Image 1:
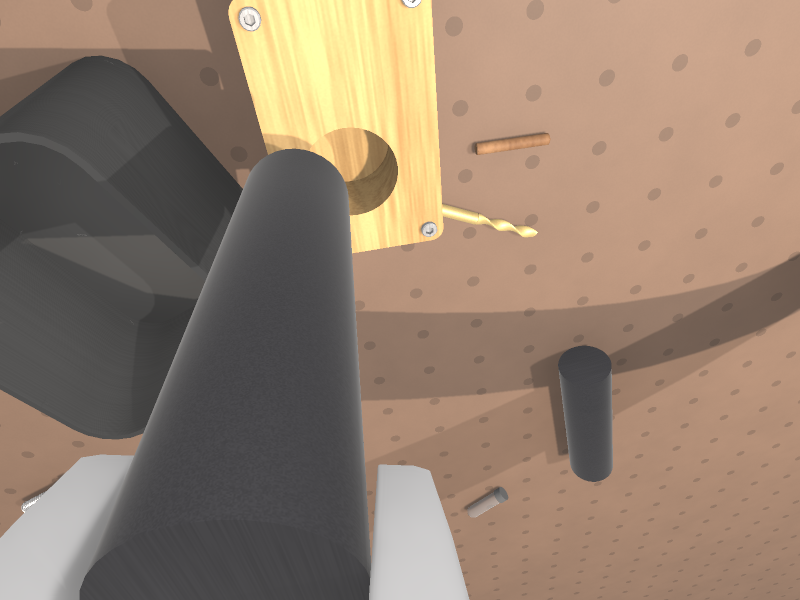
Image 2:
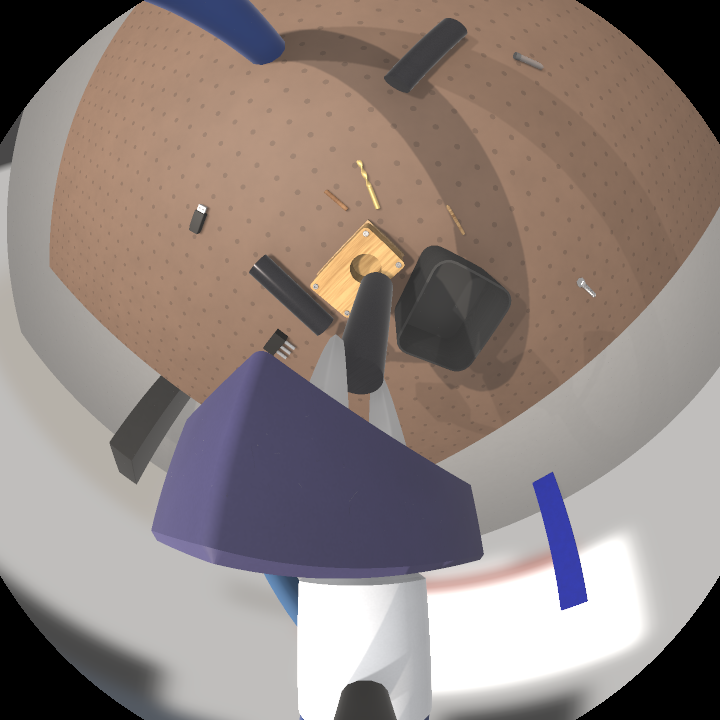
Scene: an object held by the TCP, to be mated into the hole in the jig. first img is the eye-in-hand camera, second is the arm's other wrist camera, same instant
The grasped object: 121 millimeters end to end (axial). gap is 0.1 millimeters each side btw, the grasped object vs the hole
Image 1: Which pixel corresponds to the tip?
x=297, y=199
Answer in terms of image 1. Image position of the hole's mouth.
x=351, y=174
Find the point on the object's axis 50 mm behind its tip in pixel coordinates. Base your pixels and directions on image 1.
x=284, y=282
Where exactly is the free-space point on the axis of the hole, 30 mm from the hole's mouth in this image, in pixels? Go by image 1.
x=358, y=220
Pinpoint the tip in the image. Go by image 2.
x=376, y=287
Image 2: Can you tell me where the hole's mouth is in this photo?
x=365, y=269
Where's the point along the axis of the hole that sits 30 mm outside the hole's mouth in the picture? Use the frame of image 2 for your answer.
x=363, y=278
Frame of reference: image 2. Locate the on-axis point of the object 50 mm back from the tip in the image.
x=370, y=313
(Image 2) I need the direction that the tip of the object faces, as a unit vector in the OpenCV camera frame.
[0.15, -0.66, 0.74]
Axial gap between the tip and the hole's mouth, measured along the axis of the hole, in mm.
15.6 mm
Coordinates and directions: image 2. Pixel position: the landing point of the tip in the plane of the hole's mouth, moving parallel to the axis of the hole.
x=376, y=281
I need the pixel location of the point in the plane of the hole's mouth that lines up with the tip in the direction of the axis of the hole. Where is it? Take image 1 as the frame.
x=297, y=176
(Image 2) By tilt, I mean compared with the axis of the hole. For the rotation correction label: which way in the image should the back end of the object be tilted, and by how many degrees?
Right, 3°
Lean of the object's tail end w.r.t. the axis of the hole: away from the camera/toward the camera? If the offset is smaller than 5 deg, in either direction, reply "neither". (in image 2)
away
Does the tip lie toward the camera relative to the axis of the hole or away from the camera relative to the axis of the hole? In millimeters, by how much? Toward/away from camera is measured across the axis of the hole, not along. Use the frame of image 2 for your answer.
away, 12.2 mm
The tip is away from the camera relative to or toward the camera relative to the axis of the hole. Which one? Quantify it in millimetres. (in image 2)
away, 12.2 mm
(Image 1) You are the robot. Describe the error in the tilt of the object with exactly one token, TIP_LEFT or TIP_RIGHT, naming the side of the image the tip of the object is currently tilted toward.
TIP_RIGHT
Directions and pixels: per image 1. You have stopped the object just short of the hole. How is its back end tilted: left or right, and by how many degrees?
Left, 2°
